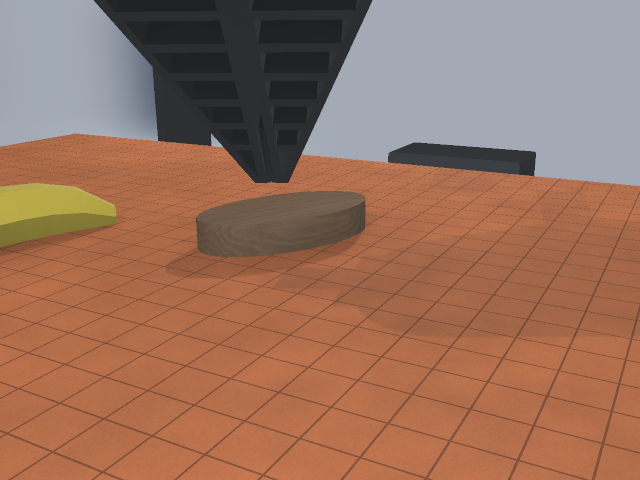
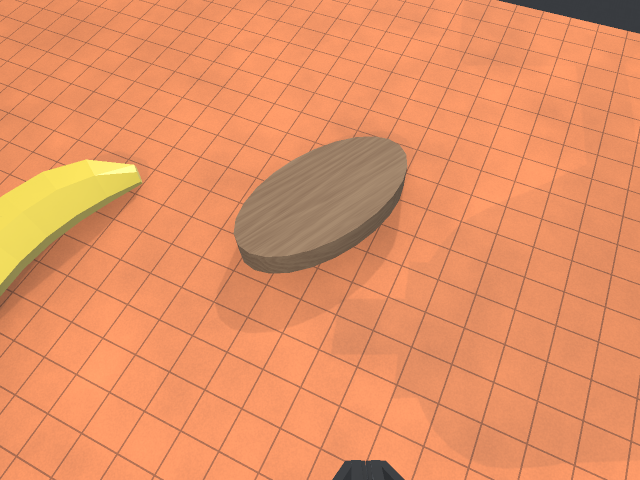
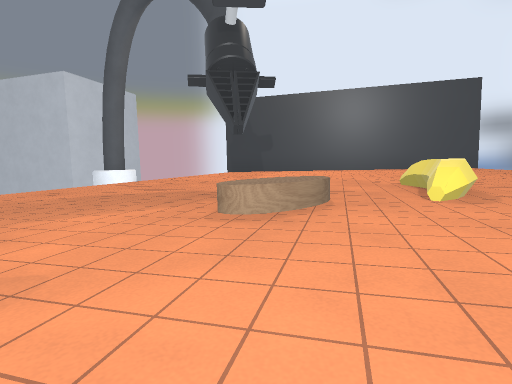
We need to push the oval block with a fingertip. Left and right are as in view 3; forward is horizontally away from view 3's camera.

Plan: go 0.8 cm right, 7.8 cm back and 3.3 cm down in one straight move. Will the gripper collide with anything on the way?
No.
